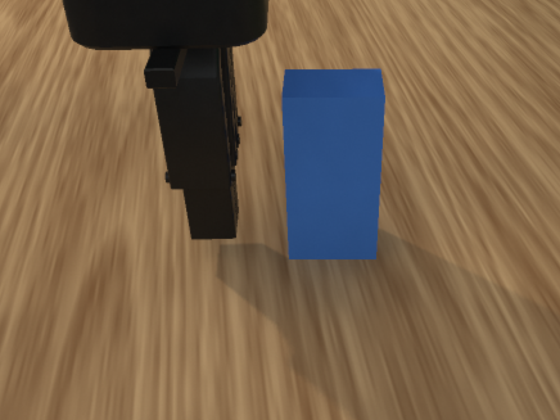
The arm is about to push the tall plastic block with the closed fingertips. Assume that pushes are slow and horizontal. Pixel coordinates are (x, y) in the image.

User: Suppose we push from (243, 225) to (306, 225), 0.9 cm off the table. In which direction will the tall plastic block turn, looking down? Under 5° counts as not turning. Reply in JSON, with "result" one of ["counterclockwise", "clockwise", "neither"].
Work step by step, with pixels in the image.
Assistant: In the image, it goes mostly right.
The center of mass is at (332, 168). Projected to the push's height, it's at (332, 225).
The push's line passes through the center of mass.
Pushing right, through the center of mass, slides it with almost no turn.
Answer: {"result": "neither"}
